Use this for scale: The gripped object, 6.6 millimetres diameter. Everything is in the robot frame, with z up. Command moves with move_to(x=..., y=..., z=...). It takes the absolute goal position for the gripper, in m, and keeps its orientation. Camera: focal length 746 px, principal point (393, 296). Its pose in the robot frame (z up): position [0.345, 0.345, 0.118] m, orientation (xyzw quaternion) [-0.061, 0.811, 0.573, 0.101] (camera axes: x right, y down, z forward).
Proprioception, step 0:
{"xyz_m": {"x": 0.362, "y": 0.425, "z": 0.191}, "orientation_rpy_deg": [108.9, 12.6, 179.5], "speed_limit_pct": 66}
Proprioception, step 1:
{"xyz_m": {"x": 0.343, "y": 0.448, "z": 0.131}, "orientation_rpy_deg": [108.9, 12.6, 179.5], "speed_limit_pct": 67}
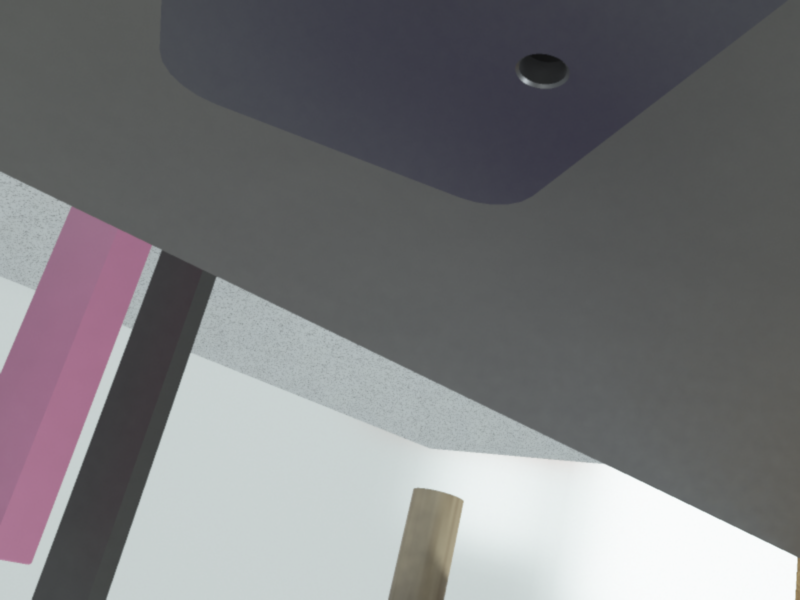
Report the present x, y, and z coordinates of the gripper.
{"x": 0.343, "y": 0.448, "z": 0.131}
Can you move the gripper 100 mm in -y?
move_to(x=0.343, y=0.348, z=0.131)
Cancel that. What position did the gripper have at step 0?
{"x": 0.362, "y": 0.425, "z": 0.191}
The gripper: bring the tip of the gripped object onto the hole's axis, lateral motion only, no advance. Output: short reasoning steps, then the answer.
Now at {"x": 0.343, "y": 0.448, "z": 0.131}
Move by {"x": -0.002, "y": -0.003, "z": 0.000}
x: 0.343 - 0.002 = 0.341
y: 0.448 - 0.003 = 0.445
z: 0.131 + 0.000 = 0.131
Answer: move_to(x=0.341, y=0.445, z=0.131)
